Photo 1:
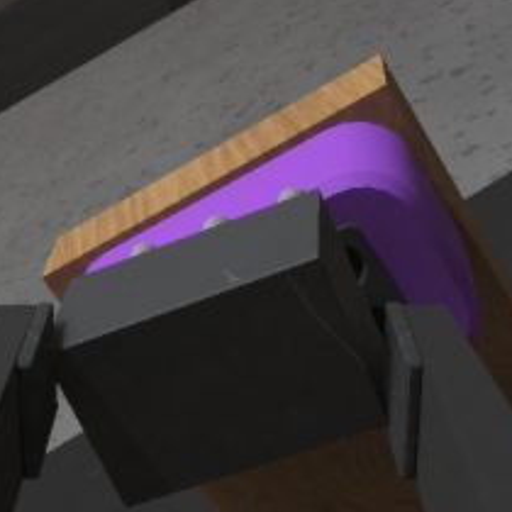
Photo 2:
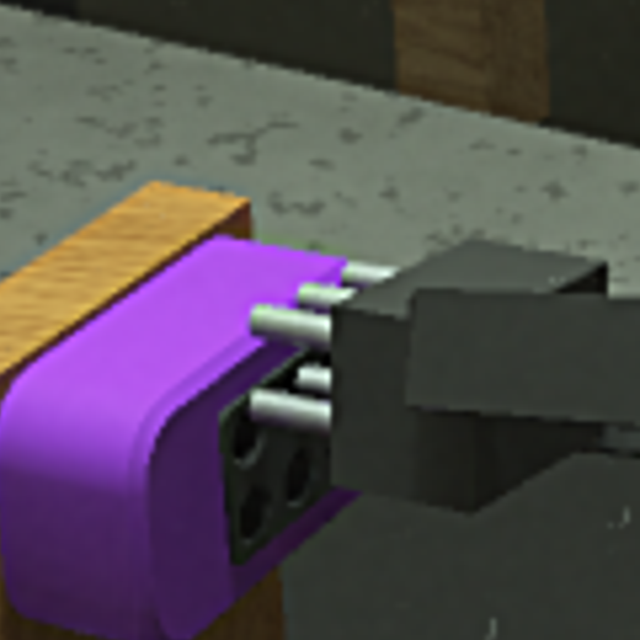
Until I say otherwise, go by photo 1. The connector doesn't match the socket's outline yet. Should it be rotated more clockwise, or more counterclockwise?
It should be rotated more counterclockwise.
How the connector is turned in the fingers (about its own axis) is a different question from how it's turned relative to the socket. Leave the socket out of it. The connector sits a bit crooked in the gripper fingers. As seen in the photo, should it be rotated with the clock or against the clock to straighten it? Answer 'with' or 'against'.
with
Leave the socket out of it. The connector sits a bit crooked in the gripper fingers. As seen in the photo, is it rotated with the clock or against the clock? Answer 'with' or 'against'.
against
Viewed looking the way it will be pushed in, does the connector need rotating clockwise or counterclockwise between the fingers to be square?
clockwise
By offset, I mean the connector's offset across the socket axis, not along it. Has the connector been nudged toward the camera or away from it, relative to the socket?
Toward it
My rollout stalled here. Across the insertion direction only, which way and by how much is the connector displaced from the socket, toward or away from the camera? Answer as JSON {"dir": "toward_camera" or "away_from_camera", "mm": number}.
{"dir": "toward_camera", "mm": 13.0}
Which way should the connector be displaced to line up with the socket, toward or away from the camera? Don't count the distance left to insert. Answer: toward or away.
away
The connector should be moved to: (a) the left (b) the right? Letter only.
b
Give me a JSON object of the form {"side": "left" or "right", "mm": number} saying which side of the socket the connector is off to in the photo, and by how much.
{"side": "left", "mm": 9.4}
